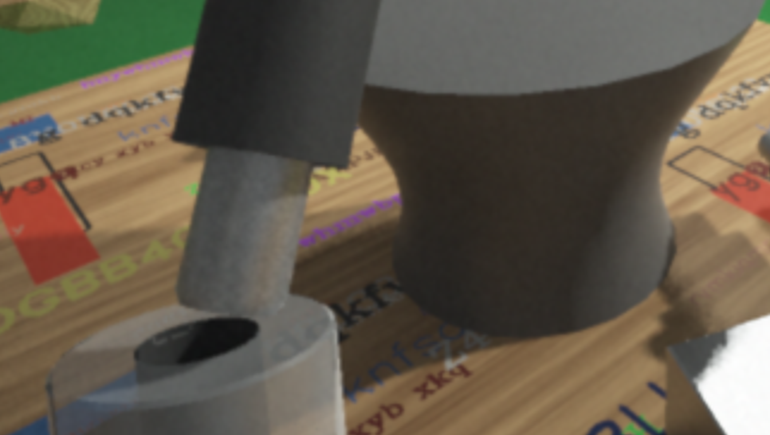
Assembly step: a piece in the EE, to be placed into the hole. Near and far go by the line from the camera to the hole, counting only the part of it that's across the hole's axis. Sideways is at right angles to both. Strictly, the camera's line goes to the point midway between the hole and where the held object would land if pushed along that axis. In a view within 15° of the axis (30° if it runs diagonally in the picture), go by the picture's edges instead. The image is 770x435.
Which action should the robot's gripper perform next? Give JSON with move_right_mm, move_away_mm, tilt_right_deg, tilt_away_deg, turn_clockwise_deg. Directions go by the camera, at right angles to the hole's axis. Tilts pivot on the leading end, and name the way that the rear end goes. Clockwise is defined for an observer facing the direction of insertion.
{"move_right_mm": -2.4, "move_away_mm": 4.5, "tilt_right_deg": -18, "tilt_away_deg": -10, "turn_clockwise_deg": 0}

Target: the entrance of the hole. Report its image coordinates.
x=198, y=339

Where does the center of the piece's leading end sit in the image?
x=228, y=307

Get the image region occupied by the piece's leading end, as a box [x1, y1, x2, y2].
[178, 300, 277, 316]

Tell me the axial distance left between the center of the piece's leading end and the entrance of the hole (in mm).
3.6 mm

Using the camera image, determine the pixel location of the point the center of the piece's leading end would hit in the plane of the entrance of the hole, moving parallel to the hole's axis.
x=233, y=352
